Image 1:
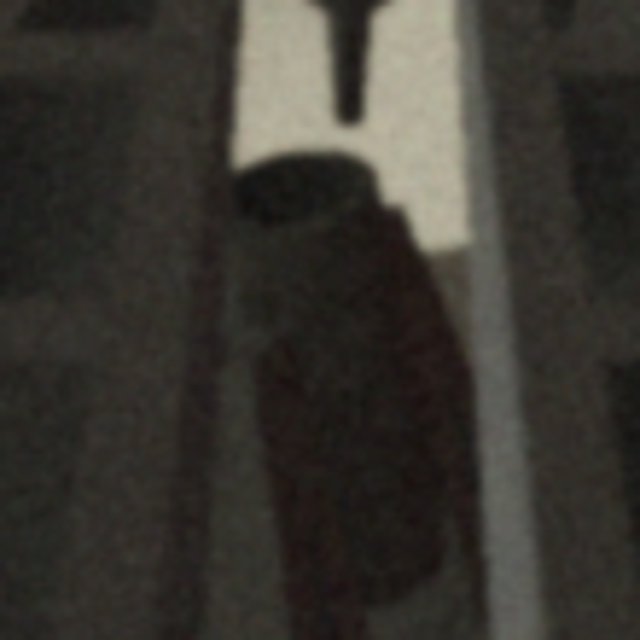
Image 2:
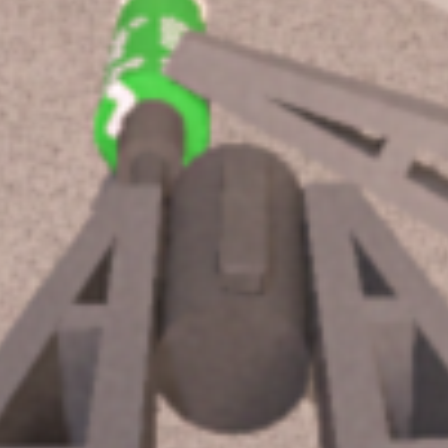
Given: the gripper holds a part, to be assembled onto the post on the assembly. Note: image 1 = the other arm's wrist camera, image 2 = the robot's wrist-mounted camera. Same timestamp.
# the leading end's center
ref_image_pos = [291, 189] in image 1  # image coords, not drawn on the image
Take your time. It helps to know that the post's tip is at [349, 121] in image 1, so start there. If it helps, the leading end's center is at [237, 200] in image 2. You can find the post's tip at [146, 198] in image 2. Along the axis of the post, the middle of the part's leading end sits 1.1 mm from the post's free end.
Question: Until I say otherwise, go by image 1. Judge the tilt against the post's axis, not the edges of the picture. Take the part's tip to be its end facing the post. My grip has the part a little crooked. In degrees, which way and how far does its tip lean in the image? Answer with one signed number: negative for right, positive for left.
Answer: 10°
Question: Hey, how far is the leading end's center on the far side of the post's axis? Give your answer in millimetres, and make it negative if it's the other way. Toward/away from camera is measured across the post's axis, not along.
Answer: -7.2
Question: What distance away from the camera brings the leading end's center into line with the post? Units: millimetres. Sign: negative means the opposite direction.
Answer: +7.2
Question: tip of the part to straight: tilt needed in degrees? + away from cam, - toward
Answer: -3°
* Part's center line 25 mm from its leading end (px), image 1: [353, 508]
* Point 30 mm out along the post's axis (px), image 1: [349, 482]
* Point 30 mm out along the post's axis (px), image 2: [137, 312]
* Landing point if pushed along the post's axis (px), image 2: [236, 197]
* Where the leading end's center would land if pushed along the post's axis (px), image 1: [291, 174]
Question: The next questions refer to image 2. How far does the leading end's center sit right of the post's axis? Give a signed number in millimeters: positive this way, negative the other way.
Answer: +8.3
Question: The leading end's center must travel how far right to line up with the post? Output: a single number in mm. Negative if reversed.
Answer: -8.3
